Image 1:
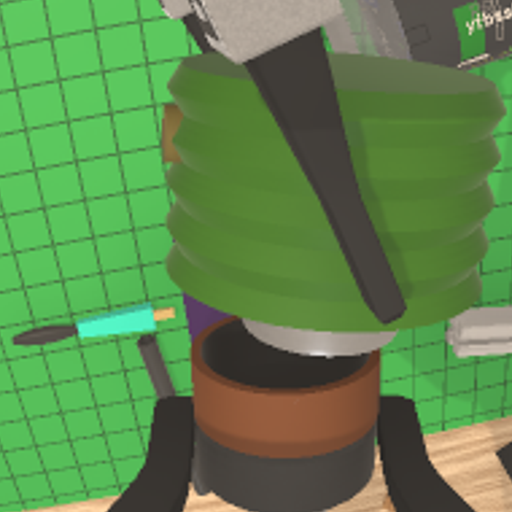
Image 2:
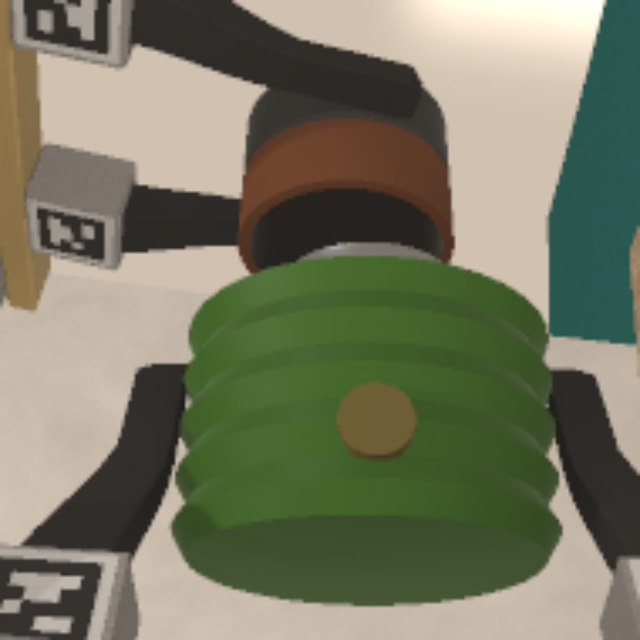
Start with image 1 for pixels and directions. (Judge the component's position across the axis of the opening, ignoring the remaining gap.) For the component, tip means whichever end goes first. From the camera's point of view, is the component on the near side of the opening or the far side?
The far side.
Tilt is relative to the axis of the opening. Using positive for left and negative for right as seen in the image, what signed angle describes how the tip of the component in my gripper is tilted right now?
3.7°
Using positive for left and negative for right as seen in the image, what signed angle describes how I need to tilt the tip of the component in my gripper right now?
-3.7°
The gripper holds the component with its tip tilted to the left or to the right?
The tip is tilted to the left.
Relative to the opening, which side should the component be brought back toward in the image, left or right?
Left
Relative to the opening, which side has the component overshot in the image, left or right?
Right
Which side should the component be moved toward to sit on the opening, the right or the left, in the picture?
left
